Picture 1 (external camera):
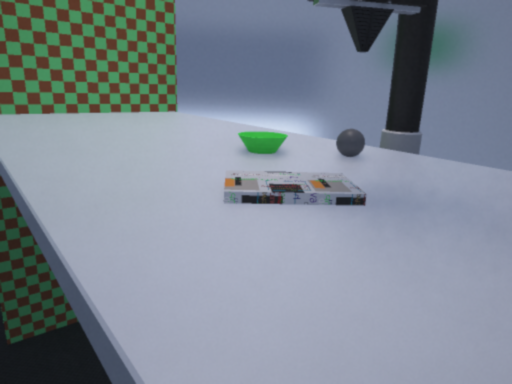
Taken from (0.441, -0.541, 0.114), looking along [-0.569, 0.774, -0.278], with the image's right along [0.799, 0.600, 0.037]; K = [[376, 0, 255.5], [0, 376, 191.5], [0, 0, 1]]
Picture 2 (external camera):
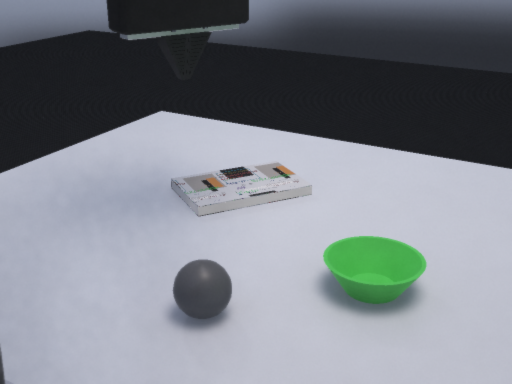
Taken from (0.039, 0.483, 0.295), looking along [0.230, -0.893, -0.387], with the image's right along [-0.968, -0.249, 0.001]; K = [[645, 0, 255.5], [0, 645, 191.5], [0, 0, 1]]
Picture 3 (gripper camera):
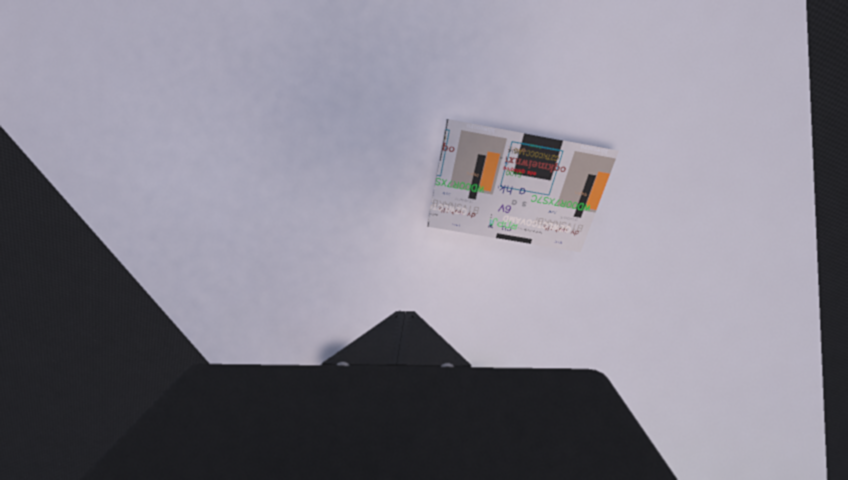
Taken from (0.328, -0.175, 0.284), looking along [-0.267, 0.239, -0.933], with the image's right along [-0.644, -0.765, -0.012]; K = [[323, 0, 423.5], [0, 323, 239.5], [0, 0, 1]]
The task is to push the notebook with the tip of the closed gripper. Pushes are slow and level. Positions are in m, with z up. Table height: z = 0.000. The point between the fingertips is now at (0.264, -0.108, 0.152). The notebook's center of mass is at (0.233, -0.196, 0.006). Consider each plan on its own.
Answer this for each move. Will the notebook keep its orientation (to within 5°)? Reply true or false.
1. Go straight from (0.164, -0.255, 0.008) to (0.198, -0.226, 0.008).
true
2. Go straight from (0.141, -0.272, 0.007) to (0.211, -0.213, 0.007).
true
